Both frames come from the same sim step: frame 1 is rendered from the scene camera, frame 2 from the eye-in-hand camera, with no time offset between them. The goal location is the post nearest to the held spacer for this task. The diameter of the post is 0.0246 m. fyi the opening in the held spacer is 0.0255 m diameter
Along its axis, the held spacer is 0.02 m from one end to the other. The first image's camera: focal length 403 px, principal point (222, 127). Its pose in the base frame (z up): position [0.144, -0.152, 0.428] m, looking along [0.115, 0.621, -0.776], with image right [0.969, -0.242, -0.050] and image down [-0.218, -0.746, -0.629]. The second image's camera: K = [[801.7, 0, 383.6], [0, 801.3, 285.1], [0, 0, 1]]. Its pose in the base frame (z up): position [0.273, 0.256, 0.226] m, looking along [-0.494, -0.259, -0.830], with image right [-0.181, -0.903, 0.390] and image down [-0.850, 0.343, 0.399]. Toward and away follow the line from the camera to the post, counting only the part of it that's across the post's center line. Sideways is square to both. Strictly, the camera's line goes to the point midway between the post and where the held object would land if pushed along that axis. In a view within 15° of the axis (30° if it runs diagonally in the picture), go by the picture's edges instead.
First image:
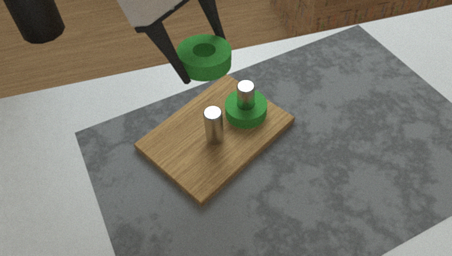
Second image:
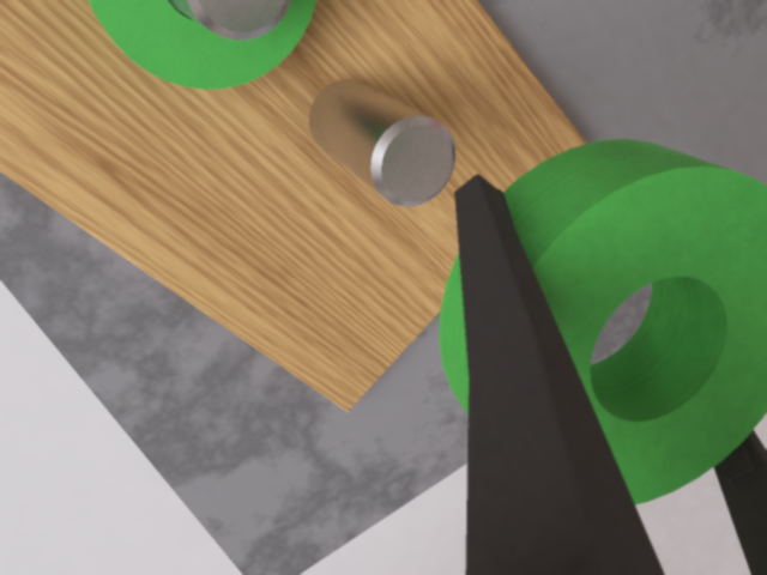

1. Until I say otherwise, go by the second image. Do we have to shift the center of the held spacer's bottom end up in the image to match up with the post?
Yes
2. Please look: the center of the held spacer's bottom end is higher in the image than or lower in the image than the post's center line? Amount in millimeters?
Lower, 4.0 mm
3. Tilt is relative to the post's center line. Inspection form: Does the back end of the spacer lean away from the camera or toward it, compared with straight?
The back end leans 5° toward the camera.
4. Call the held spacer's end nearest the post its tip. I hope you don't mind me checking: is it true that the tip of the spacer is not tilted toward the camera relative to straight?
Yes
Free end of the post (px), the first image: (212, 112)
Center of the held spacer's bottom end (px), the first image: (204, 64)
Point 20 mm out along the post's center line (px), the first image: (211, 101)
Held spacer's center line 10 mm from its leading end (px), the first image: (204, 57)
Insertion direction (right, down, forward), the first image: [0.05, 0.63, 0.78]
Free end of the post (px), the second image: (417, 164)
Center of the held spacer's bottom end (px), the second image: (591, 303)
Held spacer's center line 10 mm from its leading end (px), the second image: (624, 326)
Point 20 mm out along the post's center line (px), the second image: (452, 187)
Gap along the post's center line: 79.3 mm
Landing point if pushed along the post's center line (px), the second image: (408, 177)
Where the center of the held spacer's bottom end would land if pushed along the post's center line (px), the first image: (210, 111)
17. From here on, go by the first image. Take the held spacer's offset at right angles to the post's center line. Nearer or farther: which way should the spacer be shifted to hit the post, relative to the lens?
Nearer
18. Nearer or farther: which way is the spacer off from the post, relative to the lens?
Farther
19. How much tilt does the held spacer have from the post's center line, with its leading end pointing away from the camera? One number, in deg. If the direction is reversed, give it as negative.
-4
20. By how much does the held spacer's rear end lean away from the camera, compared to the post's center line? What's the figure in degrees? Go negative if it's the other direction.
4
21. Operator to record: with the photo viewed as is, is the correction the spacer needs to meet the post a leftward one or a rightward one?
Rightward
